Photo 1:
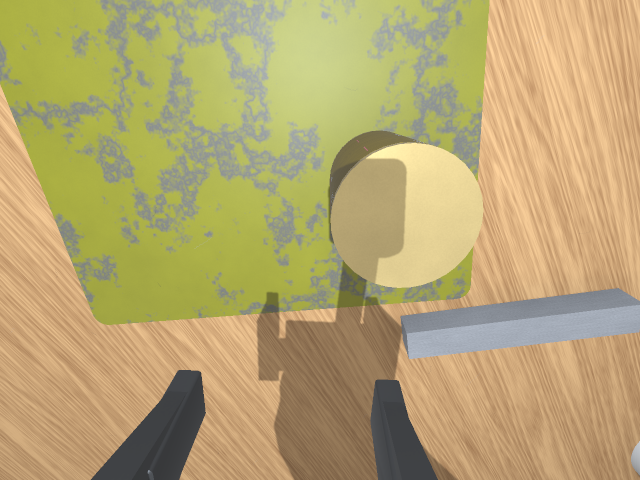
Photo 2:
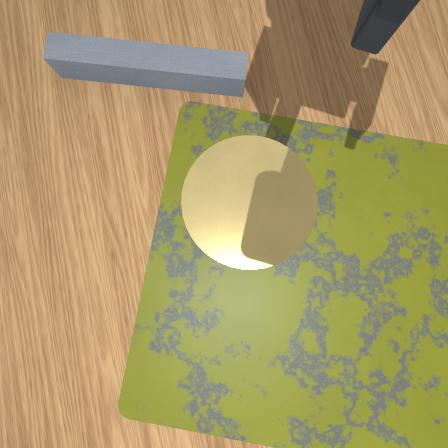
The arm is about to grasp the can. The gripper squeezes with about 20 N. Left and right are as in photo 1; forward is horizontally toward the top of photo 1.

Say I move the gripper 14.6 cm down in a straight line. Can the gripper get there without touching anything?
No
